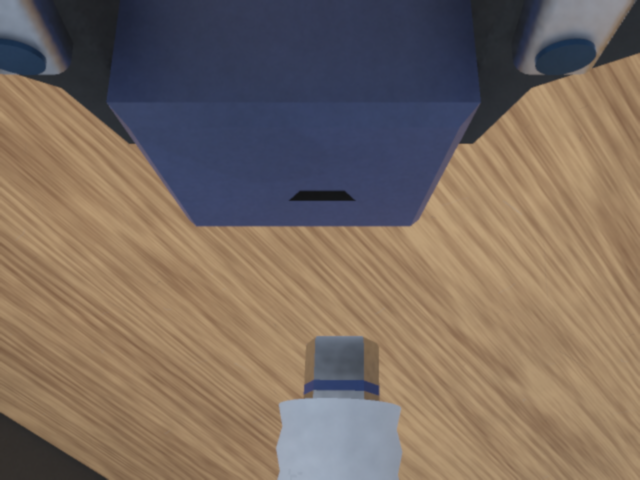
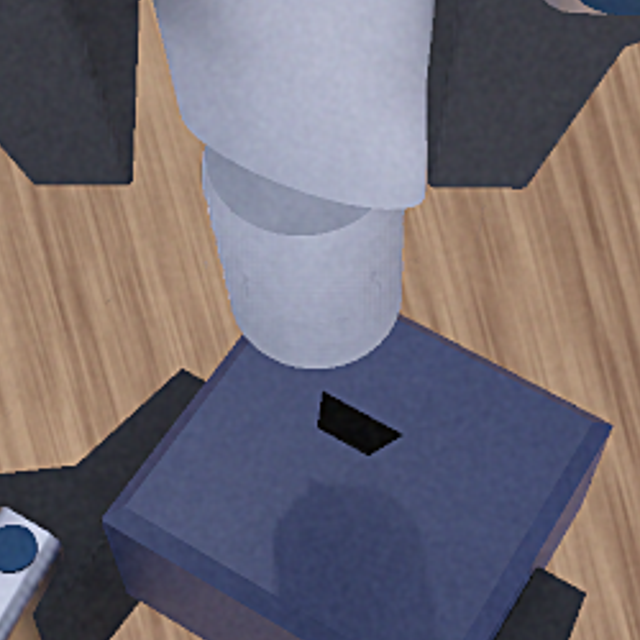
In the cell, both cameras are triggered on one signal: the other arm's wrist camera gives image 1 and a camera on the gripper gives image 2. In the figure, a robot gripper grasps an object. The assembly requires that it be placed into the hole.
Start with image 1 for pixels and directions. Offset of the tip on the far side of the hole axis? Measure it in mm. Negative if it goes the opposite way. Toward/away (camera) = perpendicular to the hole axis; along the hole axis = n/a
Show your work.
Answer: Image 1: tip at (340, 339), hole at (322, 195)
Image 2: tip at (319, 330), hole at (352, 427)
Let g be the gap along the axis, d the offset away from image 1's camera, and s the offset to the right in image 1
s ≈ 2.1 mm
In image 1 it looks 15.7 mm out along the axis: 0.93 g + 0.37 d - 0.01 s = 15.7
In image 2 it looks 7.4 mm out along the axis: 0.46 g + 0.78 d + 0.42 s = 7.4
Solving: g = 17.7 mm, d = -2.1 mm
Final answer: -2.1
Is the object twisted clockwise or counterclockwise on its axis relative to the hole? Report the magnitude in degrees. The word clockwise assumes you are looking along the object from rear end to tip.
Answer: Counterclockwise, 7 degrees
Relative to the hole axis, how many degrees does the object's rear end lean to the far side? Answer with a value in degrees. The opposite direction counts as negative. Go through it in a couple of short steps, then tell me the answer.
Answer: Tip at (340, 339)
10 mm back along its center line: (339, 436)
If it were straight, that would be at (341, 436)
The difference has a component of 0.7 px to the near side
At about 0.54 px/mm, that's 0.7 / 0.54 = 1.3 mm
Its rear end leans asin(1.3 / 10) = 7° that way, so its tip points to the far side
Final answer: -7
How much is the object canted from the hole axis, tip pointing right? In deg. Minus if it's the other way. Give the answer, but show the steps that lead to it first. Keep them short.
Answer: Tip at (340, 339)
10 mm back along its center line: (339, 436)
If it were straight, that would be at (341, 436)
The difference has a component of 2.9 px left
At about 9.72 px/mm, that's 2.9 / 9.72 = 0.3 mm
Its rear end leans asin(0.3 / 10) = 2° that way, so its tip points right
Final answer: +2
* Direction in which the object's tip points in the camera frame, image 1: [0.03, -0.91, 0.41]
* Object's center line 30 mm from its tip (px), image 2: (297, 114)
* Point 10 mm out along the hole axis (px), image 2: (354, 371)
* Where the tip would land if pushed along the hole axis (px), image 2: (320, 435)
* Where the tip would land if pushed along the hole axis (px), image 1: (339, 188)
